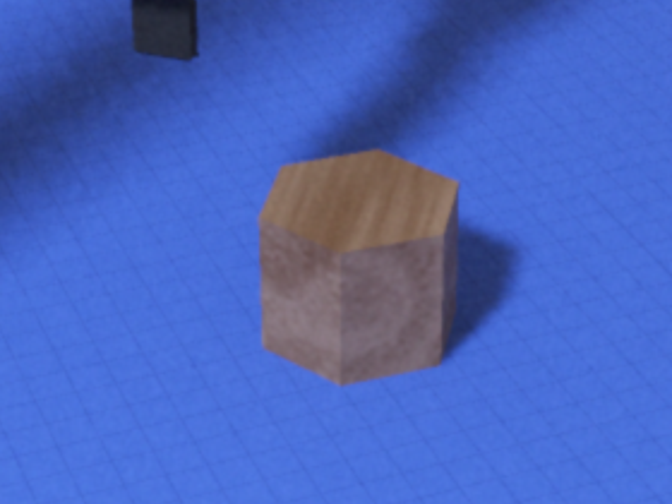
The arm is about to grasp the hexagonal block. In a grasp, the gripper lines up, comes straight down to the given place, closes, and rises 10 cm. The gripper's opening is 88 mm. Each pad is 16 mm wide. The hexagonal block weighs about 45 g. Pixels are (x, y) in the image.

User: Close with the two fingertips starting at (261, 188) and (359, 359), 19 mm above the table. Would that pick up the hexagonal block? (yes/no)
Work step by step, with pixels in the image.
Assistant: Way in: clear.
The fingers overlap it by 20 mm from their tips.
Width at the pads: 46 mm
Once gripped, the pads press on it head-on.
Weight: about 45 g
Center of mass: (360, 265), 14 mm horizontally from the middle of where it's gripped
The pads can hold that.
Answer: yes
